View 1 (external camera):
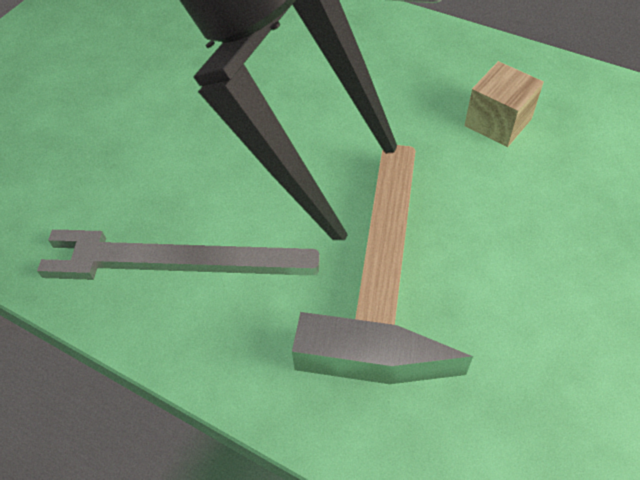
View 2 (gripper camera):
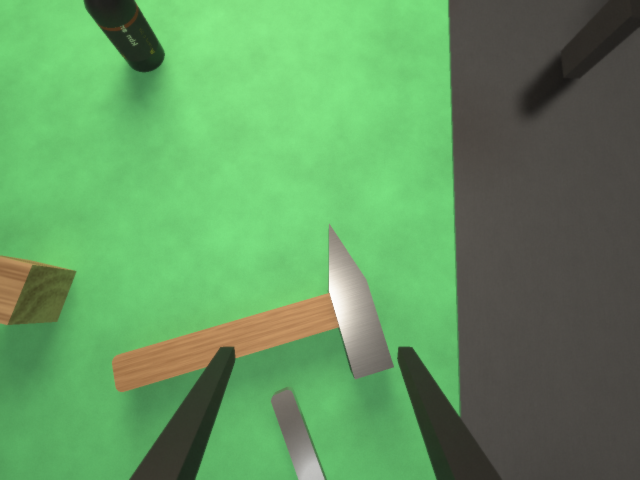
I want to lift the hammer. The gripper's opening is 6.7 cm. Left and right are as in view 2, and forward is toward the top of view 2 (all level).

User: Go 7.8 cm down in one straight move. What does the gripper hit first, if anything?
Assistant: Nothing
